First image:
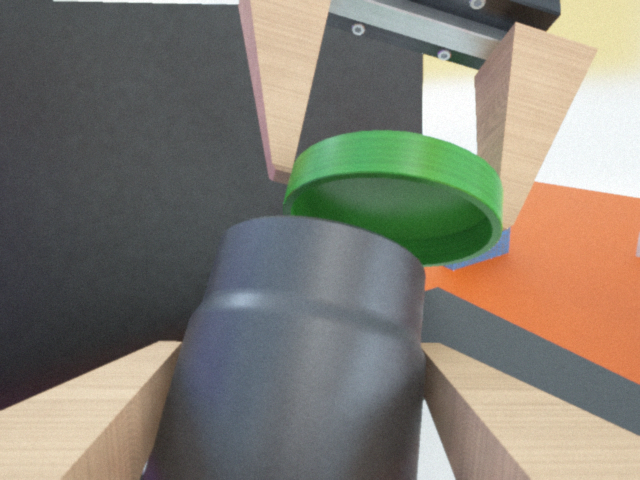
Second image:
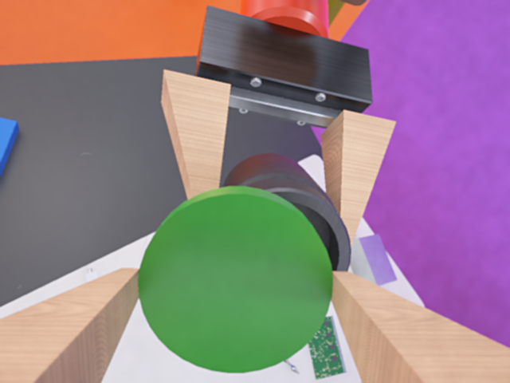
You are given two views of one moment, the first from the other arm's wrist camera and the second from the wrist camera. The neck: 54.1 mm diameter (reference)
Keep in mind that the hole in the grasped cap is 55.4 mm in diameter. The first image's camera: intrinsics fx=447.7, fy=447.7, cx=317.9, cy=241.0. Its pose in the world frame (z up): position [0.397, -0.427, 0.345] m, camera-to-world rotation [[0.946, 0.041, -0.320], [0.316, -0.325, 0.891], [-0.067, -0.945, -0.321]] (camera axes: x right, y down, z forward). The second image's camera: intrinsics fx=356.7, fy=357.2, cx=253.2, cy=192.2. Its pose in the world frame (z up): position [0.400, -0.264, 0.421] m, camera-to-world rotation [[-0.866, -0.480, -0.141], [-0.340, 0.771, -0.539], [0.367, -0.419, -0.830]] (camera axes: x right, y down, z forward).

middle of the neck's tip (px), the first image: (322, 262)
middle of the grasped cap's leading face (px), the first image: (387, 229)
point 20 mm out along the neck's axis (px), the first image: (334, 197)
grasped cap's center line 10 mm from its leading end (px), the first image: (391, 198)
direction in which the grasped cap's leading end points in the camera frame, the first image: [-0.17, 0.91, -0.37]
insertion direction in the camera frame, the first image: [-0.17, 0.90, -0.40]
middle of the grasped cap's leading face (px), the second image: (236, 272)
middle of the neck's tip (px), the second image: (281, 257)
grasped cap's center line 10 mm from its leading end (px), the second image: (236, 286)
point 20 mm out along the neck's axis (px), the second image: (287, 283)
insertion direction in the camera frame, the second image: [-0.02, -0.24, 0.97]
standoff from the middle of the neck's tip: 14.2 mm
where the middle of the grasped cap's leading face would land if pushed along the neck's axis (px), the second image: (237, 255)
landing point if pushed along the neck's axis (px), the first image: (381, 276)
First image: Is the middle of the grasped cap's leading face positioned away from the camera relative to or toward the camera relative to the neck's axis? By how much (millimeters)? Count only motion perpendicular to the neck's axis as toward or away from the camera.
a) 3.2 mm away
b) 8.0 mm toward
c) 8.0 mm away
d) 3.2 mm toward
a
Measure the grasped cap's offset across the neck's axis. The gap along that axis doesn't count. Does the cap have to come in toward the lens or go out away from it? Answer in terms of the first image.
in
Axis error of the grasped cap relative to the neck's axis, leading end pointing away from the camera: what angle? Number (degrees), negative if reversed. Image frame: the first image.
2
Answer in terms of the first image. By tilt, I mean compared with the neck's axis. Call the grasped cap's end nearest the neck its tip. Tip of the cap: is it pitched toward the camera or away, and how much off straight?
Away, 2°
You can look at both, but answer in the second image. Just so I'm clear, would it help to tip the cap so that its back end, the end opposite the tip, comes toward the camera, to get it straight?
No
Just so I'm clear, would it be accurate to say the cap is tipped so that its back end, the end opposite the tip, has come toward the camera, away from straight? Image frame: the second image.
Yes
